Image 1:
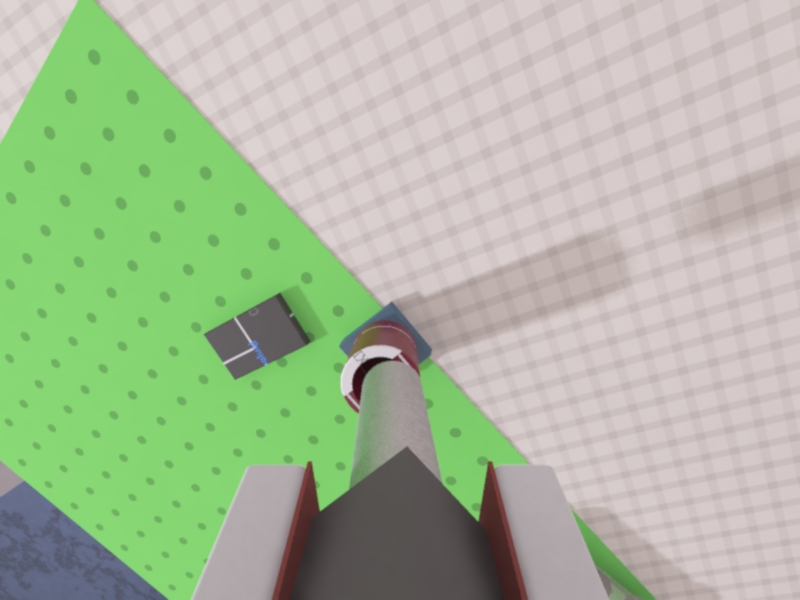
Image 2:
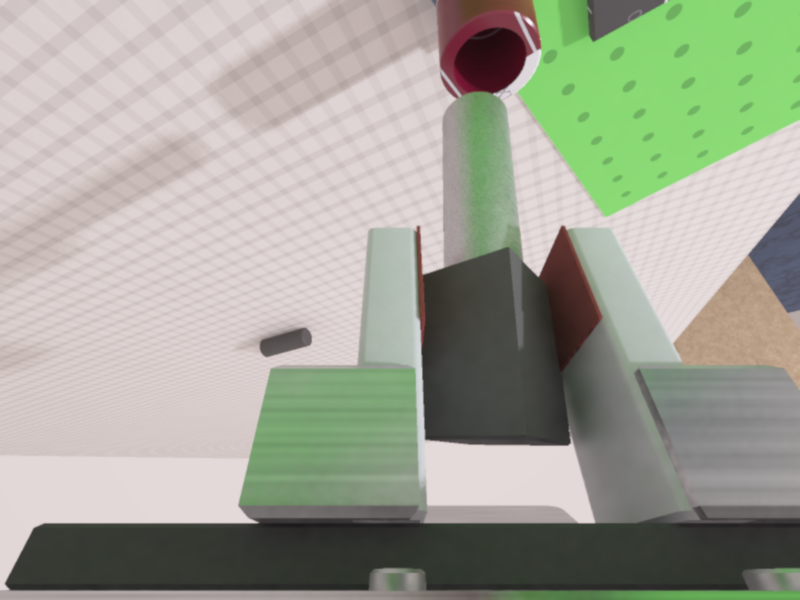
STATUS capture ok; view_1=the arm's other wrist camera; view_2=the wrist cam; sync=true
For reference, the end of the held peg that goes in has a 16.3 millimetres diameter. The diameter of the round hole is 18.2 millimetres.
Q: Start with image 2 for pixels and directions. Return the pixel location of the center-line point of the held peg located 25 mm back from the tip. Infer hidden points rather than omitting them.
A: (478, 195)
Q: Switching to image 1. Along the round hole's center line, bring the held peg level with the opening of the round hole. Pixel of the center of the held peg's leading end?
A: (393, 369)
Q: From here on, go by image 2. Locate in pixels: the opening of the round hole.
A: (489, 64)
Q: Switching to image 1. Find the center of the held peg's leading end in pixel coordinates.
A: (392, 386)
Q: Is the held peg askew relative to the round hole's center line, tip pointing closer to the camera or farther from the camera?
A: Closer
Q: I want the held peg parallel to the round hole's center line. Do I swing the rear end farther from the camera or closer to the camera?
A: Closer
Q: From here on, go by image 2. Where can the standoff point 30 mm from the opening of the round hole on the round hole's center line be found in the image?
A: (500, 158)
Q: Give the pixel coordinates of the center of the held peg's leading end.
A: (474, 116)
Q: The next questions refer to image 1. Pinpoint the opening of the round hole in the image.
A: (380, 384)
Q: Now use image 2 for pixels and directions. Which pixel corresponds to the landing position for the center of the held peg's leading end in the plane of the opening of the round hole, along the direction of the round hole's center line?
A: (470, 81)
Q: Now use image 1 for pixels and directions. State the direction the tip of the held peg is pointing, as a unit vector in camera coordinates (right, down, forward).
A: [-0.04, -0.23, 0.97]
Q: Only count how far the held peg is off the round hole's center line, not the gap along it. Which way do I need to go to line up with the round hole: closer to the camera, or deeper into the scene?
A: Deeper into the scene.
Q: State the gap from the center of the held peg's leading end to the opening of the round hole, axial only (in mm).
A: 12
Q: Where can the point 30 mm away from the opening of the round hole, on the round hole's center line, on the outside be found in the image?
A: (374, 437)
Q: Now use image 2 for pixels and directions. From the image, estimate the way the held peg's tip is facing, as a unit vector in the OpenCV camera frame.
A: [0.04, -0.92, 0.40]
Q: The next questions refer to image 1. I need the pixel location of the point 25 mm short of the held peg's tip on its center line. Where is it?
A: (394, 440)
